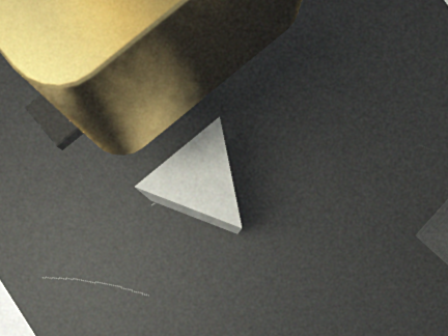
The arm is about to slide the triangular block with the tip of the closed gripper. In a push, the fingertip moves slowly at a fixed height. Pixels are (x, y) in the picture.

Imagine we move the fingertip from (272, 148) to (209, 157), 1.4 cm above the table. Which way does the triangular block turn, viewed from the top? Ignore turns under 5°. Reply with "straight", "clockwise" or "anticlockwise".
anticlockwise
